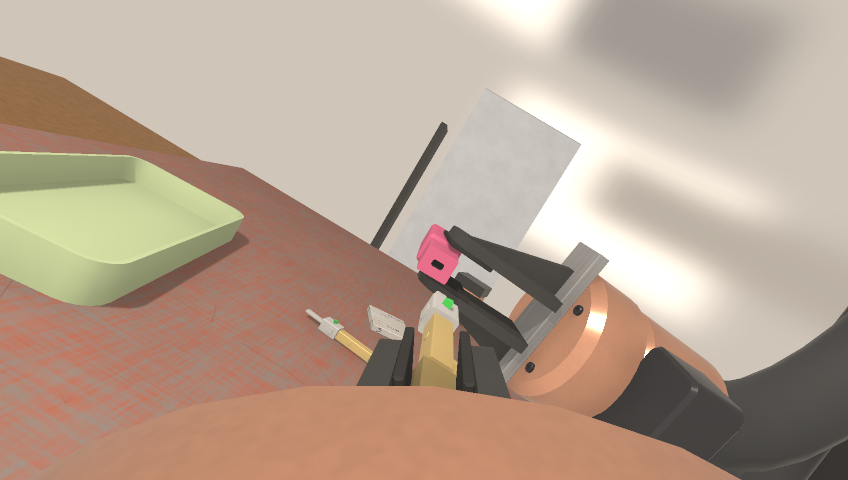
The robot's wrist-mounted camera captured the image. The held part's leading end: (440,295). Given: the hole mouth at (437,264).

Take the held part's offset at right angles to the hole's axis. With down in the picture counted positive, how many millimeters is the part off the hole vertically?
6 mm

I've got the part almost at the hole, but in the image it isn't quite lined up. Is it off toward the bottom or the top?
bottom

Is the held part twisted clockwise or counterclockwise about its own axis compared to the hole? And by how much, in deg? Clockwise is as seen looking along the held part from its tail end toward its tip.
Clockwise, 2°

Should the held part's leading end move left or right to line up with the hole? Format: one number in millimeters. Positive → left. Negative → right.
2

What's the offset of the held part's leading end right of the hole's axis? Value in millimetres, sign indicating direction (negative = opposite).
2

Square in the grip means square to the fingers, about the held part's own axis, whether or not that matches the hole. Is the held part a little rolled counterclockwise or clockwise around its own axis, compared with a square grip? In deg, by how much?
Clockwise, 29°
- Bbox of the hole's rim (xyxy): [431, 259, 444, 270]
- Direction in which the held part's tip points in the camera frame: [0.06, -0.18, 0.98]
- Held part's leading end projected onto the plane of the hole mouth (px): (441,278)
